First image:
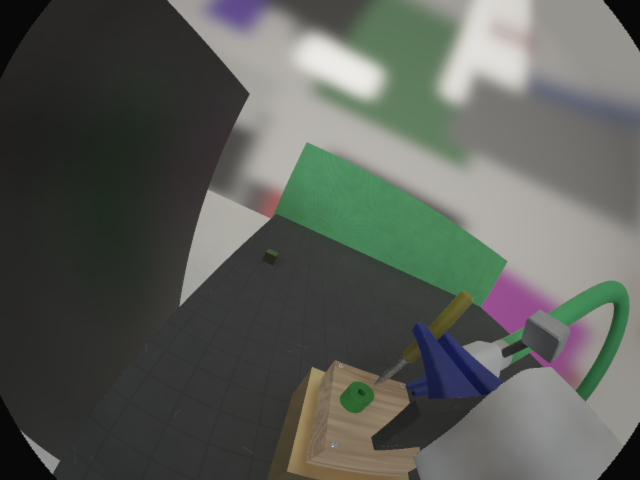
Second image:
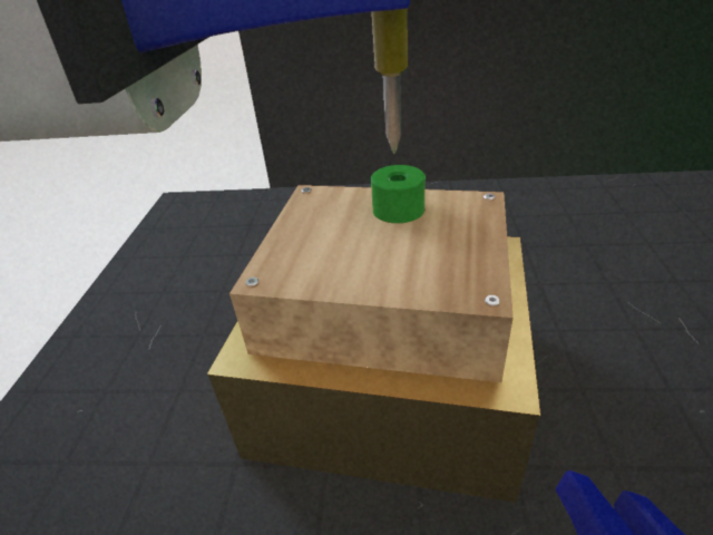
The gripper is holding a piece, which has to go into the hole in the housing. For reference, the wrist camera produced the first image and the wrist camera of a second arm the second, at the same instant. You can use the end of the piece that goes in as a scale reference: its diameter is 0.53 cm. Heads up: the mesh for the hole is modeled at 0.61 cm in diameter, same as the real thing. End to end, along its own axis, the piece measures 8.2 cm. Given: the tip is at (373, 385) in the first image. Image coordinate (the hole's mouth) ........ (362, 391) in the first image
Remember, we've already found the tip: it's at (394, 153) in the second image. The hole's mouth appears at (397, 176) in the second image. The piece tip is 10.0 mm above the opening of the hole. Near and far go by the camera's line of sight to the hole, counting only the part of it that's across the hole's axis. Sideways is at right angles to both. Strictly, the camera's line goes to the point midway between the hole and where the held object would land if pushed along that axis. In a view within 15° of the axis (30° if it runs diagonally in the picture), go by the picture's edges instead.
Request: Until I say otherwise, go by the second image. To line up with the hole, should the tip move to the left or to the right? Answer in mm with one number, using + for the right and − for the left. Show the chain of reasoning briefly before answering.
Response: Tip at (394, 153), hole at (397, 176)
Gap along the axis ≈ 10.0 mm
Pushed straight in, it lands at (395, 179)
Its miss has a component of 2.9 px to the left
Scale that way ≈ 2.8 px/mm
Offset = 2.9 / 2.8 = 1.0 mm
Answer: 1.0
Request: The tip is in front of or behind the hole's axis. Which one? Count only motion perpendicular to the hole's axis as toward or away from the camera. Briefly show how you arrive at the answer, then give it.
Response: The second image: tip at (394, 153), hole at (397, 176)
The first image: tip at (373, 385), hole at (362, 391)
Let g be the gap along the axis, d the offset away from the second image's camera, and s the offset to the right in the second image
s ≈ -1.0 mm
In the second image it looks 7.8 mm out along the axis: 0.9 g + 0.44 d = 7.8
In the first image it looks 8.2 mm out along the axis: 0.76 g - 0.43 d + 0.49 s = 8.2
Solving: g = 9.9 mm, d = -2.6 mm
Answer: In front
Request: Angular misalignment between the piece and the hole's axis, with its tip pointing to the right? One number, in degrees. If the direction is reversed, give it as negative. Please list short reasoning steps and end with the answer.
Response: Tip at (394, 153)
30 mm back along its center line: (391, 68)
If it were straight, that would be at (392, 61)
The difference has a component of 1.0 px to the left
At about 3.33 px/mm, that's 1.0 / 3.33 = 0.3 mm
Its back end leans asin(0.3 / 30) = 1° that way, so its tip points to the right
Answer: 1
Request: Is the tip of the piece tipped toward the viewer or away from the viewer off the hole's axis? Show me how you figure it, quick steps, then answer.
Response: If it were straight, the piece would be seen about 66° from end-on
It's seen about 55° from end-on
Its back end leans 66 - 55 = 11° toward the viewer, so its tip points away from the viewer
Answer: Away
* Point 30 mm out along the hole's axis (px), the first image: (387, 364)
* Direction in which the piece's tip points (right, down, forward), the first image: [-0.60, 0.78, 0.19]
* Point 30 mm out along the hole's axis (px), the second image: (396, 91)
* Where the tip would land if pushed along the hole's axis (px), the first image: (365, 393)
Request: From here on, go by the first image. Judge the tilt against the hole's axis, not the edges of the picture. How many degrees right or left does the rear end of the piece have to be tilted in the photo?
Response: 9° left.
